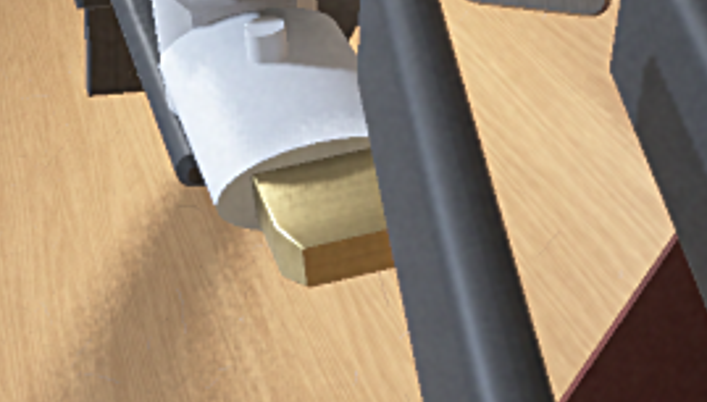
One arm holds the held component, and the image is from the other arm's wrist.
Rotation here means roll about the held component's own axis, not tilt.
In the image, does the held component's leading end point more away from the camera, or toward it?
Toward
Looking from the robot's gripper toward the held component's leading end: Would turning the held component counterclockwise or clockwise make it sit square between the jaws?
Counterclockwise
